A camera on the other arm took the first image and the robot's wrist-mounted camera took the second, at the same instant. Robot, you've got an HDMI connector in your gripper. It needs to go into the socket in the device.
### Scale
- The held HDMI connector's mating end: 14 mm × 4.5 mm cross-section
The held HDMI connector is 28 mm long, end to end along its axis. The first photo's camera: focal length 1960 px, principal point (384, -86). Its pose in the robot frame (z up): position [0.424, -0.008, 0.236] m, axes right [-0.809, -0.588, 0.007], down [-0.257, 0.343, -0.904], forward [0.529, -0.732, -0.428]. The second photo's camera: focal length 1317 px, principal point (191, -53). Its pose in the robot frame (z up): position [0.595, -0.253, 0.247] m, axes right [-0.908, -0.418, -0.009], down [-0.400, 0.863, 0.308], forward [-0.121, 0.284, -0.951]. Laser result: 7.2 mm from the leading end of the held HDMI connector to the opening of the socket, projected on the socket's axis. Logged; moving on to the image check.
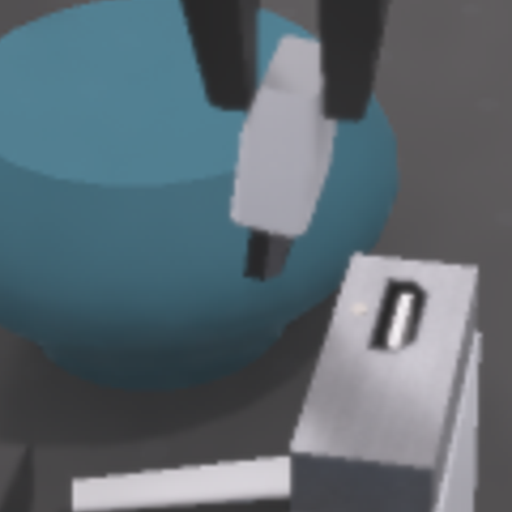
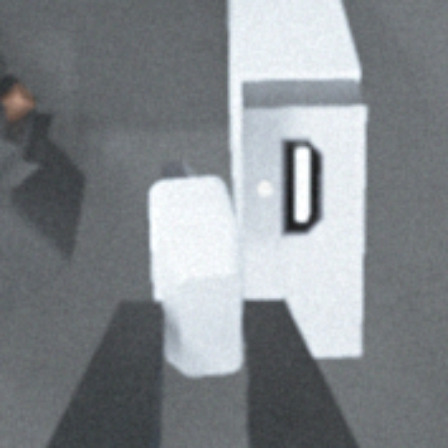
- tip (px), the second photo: (180, 206)
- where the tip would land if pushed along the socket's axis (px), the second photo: (181, 181)
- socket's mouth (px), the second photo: (302, 187)
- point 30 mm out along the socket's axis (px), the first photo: (402, 117)
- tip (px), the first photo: (272, 249)
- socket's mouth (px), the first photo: (399, 315)
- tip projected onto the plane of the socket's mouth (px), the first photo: (273, 294)
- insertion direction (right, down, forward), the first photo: [-0.01, 0.90, 0.43]
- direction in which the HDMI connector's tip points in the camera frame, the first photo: [-0.14, 0.88, 0.45]
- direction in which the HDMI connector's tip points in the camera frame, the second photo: [-0.13, -0.30, 0.94]

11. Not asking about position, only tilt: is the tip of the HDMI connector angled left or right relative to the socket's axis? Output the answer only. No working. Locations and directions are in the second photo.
left
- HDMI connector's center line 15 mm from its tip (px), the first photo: (286, 154)

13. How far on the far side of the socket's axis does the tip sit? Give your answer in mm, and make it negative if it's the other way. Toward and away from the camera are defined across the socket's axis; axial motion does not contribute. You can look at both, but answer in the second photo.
-2.0

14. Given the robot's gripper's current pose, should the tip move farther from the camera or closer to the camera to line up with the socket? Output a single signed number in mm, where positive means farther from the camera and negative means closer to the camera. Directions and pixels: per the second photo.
2.0
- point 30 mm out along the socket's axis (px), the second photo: (320, 307)
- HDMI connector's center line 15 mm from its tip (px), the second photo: (195, 264)

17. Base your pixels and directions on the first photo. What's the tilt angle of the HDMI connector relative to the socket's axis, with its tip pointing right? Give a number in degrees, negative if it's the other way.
-7.9

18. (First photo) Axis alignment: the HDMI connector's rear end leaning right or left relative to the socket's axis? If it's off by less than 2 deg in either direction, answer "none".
right
